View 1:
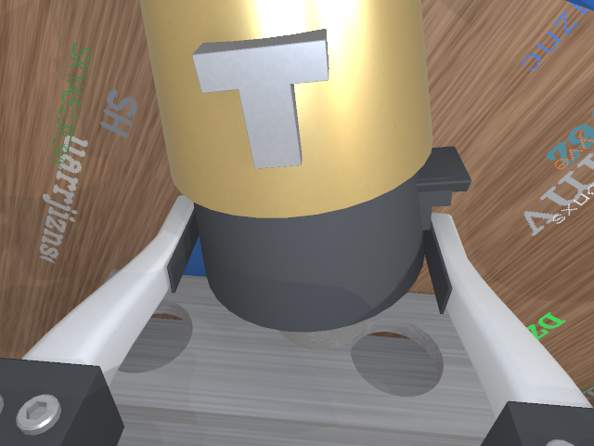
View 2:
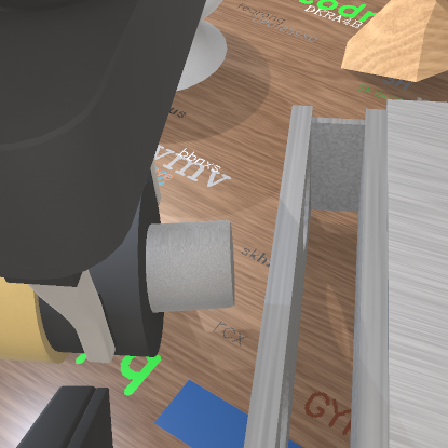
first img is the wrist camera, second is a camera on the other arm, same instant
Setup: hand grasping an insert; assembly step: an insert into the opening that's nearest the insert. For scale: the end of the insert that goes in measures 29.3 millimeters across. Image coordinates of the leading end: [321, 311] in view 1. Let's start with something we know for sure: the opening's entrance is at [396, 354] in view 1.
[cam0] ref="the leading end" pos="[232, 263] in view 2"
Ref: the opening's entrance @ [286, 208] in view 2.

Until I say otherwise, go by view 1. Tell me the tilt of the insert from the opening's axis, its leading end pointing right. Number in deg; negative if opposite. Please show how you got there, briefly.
Leading end at [321, 311]
50 mm back along its center line: [302, 169]
If it were straight, that would be at [336, 168]
The difference has a component of 32.6 px left
At about 4.19 px/mm, that's 32.6 / 4.19 = 7.8 mm
Its rear end leans asin(7.8 / 50) = 9° that way, so its leading end points right
Answer: 9
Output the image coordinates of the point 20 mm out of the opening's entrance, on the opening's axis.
[408, 312]
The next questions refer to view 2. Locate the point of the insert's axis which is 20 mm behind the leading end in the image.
[172, 266]
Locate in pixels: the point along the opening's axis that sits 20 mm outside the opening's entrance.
[230, 204]
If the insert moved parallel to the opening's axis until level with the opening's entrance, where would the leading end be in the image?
[278, 266]
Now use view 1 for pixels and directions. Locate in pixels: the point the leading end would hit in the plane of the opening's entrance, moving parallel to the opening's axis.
[318, 344]
